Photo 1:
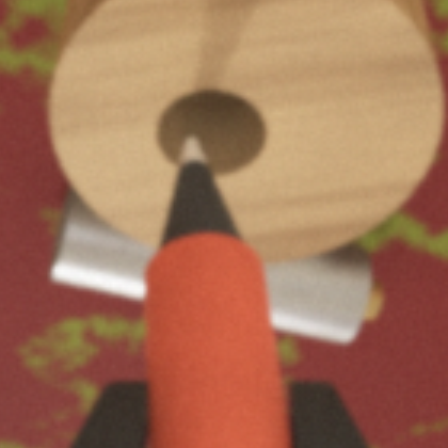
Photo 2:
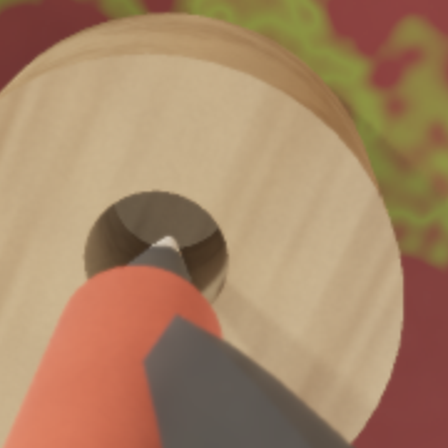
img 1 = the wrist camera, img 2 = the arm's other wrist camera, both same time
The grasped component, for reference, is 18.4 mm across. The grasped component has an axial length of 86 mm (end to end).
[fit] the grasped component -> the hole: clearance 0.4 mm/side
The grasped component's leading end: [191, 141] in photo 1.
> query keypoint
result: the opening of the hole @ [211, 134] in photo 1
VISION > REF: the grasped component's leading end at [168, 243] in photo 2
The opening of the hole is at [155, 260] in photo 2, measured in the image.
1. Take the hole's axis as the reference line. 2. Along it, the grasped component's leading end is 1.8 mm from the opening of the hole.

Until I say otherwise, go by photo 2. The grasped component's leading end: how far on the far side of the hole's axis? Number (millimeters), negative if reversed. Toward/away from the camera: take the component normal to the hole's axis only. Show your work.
Photo 2: leading end at [168, 243], hole at [155, 260]
Photo 1: leading end at [191, 141], hole at [211, 134]
Let g be the gap along the axis, d the offset away from photo 2's camera, and s the offset to the right in photo 2
s ≈ 1.2 mm
In photo 2 it looks -2.6 mm out along the axis: 0.29 g + 0.96 d - 0.01 s = -2.6
In photo 1 it looks 1.2 mm out along the axis: 0.62 g - 0.29 d - 0.73 s = 1.2
Solving: g = 1.8 mm, d = -3.2 mm
So: -3.2
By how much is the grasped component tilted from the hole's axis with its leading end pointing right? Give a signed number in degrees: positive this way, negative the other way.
1
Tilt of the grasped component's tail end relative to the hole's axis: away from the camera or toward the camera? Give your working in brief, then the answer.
If it were straight, the grasped component would be seen about 16° from end-on
It's seen about 20° from end-on
Its tail end leans 20 - 16 = 4° away from the camera, so its leading end points toward the camera
So: Away
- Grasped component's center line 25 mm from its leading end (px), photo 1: [200, 240]
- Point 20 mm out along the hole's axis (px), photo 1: [210, 212]
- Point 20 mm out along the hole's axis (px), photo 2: [144, 307]
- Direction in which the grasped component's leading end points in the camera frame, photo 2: [0.23, -0.35, 0.91]
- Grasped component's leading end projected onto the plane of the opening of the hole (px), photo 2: [169, 239]
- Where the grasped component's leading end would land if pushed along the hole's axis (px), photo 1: [191, 135]
